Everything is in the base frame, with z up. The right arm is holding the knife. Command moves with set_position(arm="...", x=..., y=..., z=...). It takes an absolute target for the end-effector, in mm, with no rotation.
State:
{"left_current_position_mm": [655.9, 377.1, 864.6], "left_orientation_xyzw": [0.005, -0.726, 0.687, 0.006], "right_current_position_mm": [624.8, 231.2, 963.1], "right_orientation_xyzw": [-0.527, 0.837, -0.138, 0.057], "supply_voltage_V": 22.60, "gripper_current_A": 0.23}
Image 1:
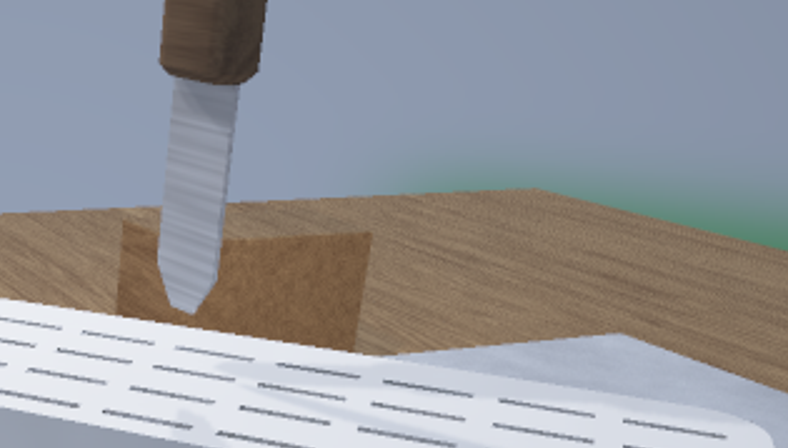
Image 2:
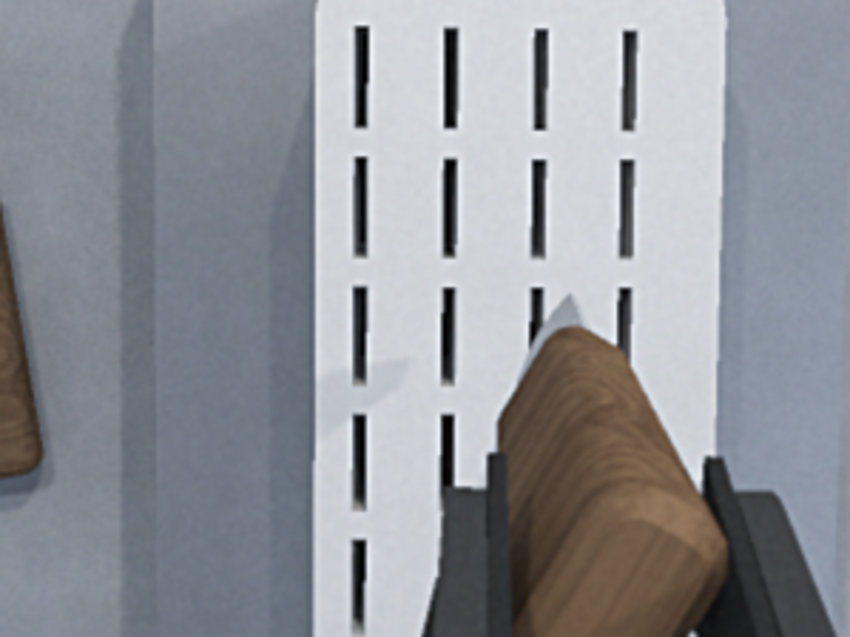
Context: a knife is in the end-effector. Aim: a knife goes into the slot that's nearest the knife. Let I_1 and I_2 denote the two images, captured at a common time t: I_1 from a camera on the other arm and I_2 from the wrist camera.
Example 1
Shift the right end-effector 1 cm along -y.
set_position(arm="right", x=624.8, y=221.2, z=963.1)
